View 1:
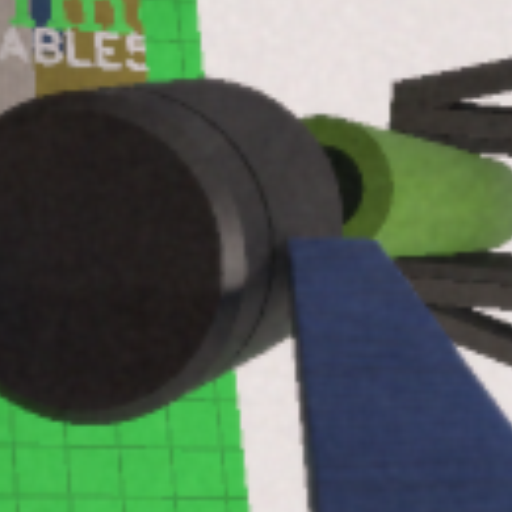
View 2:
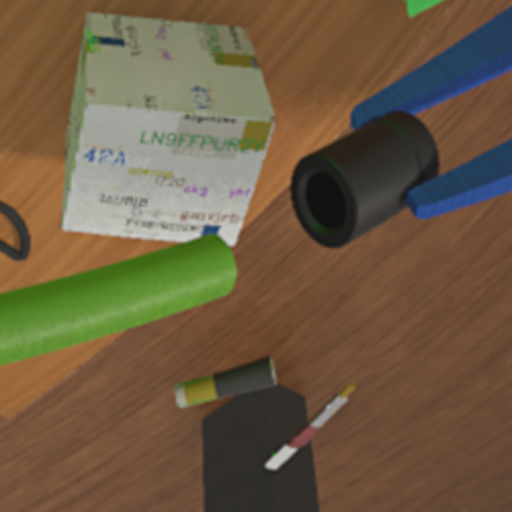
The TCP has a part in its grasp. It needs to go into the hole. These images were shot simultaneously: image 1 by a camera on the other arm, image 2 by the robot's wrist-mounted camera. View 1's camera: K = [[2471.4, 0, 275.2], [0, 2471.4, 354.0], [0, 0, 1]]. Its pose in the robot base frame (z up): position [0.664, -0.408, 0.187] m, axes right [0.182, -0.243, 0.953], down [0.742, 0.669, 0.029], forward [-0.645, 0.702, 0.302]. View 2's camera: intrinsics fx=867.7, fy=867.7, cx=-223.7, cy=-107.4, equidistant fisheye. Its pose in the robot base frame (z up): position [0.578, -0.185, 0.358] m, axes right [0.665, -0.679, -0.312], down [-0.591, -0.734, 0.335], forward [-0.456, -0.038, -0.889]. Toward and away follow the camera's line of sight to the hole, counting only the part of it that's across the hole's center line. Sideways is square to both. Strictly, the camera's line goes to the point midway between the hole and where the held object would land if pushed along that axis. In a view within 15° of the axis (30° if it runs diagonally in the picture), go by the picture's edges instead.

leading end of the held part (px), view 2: (216, 264)
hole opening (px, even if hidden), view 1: (204, 221)
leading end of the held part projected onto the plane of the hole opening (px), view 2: (326, 208)

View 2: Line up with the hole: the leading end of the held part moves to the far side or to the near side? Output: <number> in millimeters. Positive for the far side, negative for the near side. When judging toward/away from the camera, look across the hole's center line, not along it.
0.6

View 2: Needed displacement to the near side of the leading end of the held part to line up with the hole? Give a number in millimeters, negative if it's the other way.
-0.6
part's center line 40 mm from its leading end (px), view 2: (2, 328)
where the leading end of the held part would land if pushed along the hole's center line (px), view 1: (226, 218)
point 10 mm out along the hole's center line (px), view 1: (243, 209)
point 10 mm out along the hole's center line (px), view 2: (283, 222)

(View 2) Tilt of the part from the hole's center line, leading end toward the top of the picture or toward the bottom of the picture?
down

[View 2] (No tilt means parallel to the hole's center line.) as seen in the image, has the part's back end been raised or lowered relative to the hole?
it's been raised.
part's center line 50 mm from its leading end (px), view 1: (413, 197)
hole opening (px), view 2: (321, 202)
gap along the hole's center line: 26.7 mm
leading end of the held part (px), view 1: (320, 188)
